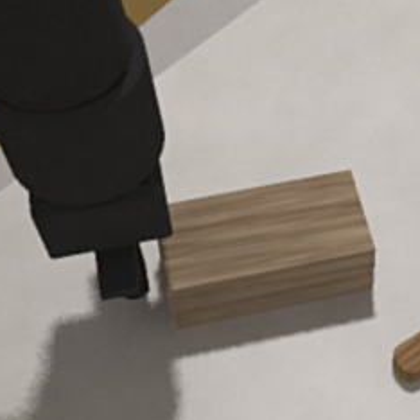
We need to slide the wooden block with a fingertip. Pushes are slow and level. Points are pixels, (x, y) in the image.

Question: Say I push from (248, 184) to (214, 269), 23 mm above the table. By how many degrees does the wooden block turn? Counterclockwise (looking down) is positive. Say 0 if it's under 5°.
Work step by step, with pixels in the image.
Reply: In the image, it goes mostly down.
The center of mass is at (264, 248).
The push's line passes left of the center of mass.
Pushing down, left of the center of mass, turns it counterclockwise.
Answer: 39
